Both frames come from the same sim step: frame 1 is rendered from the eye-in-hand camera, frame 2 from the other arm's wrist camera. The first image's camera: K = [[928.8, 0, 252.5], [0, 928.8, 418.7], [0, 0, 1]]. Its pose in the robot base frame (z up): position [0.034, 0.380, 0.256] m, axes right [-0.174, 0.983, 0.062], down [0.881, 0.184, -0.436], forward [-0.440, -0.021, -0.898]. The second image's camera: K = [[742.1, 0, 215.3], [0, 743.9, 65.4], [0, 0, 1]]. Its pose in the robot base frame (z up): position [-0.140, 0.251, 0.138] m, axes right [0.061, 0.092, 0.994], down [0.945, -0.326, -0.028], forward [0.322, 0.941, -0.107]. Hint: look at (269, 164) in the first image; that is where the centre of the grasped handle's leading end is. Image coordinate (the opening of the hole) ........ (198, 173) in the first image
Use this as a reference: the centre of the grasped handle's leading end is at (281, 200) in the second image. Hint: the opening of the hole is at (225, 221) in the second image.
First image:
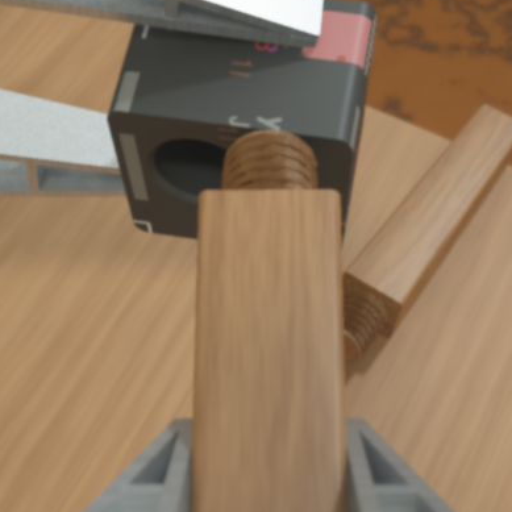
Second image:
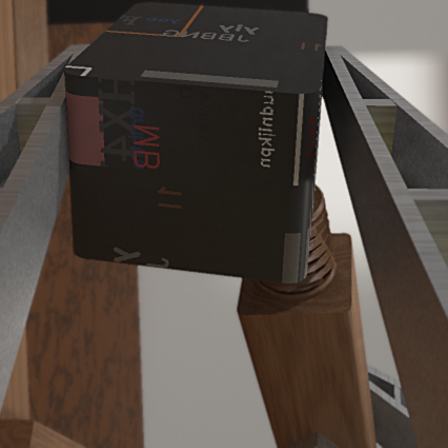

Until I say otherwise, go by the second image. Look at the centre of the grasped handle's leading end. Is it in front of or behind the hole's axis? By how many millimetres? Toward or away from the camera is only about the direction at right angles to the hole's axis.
12.5 mm behind
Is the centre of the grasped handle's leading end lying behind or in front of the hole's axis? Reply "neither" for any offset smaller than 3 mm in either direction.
Behind
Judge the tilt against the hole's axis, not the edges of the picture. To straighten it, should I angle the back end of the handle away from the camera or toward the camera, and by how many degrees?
Toward the camera, 8.9 degrees
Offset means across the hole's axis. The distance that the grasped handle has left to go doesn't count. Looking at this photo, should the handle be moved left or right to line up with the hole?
It should be moved left.
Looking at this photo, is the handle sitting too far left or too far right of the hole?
It's sitting too far right.
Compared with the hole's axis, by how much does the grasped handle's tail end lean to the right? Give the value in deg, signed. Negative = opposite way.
12.1
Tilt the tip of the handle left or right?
Right
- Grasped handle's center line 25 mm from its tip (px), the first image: (269, 277)
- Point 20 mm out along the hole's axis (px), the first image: (175, 269)
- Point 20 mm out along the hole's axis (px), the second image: (222, 321)
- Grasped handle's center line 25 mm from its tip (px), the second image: (302, 301)
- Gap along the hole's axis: 2.5 mm
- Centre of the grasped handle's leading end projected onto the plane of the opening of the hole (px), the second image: (282, 188)
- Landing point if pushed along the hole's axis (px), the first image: (272, 153)
